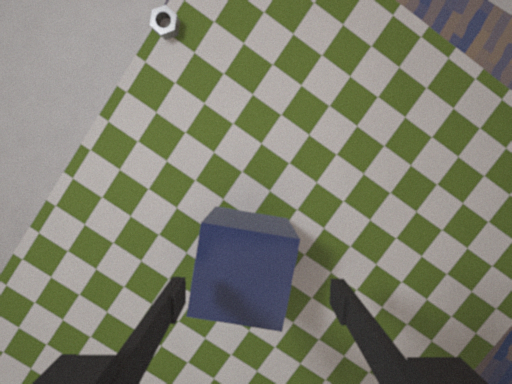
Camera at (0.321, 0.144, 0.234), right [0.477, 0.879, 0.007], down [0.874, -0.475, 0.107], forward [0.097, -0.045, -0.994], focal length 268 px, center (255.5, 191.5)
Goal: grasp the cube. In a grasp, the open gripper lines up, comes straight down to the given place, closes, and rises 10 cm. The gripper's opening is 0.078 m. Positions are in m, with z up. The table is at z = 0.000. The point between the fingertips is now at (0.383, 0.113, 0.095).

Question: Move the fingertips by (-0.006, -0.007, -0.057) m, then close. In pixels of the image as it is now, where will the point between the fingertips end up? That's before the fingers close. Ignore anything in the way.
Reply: (244, 252)

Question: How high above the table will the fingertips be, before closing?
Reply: 0.038 m

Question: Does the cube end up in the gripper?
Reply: Yes.

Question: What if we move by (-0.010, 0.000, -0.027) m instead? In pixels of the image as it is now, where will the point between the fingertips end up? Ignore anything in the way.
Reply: (249, 257)

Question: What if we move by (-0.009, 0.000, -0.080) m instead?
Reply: (251, 236)

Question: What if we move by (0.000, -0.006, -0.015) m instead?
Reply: (249, 282)

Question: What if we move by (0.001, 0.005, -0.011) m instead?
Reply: (266, 279)
